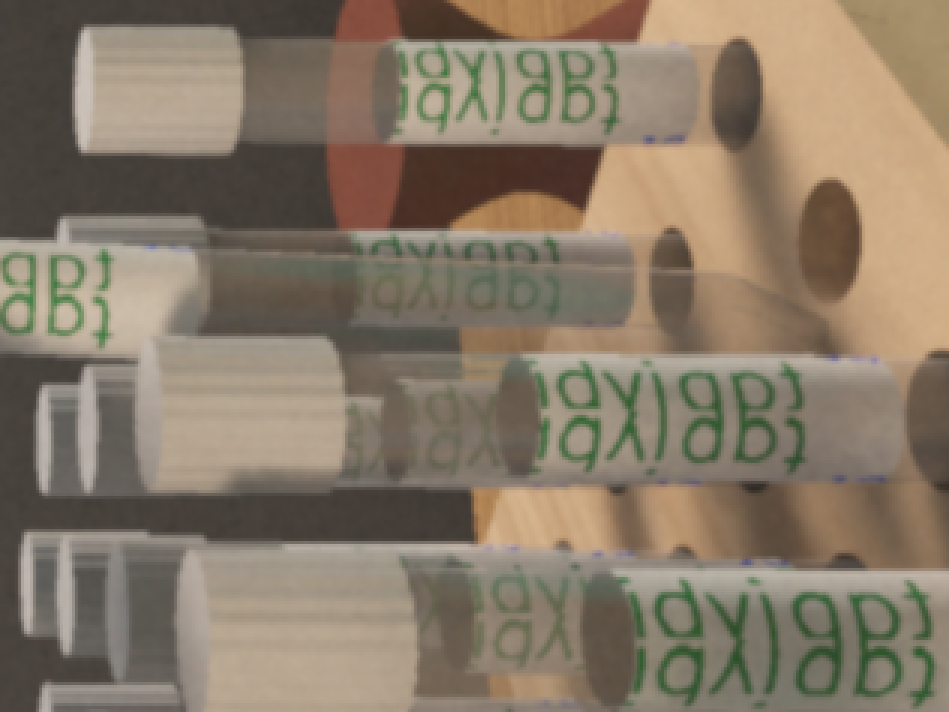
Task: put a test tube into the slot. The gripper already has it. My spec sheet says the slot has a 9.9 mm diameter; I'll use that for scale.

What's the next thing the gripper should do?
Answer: Swing the test tube's back end 2° toward the bottom of the picture, pivoting on its tip. Move the test tube 7 mm toward the top of the picture and 1 mm to the near side. Then push it straight in.
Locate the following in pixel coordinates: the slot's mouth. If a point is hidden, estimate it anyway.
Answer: [829, 241]
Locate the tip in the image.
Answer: [822, 332]
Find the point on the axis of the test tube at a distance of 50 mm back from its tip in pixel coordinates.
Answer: [183, 304]
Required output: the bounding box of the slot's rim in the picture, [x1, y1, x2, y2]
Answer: [798, 178, 862, 305]
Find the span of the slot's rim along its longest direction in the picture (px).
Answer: 127 px
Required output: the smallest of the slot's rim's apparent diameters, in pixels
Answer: 64 px
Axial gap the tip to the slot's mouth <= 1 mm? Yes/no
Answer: yes
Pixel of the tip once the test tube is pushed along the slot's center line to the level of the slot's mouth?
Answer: [825, 332]
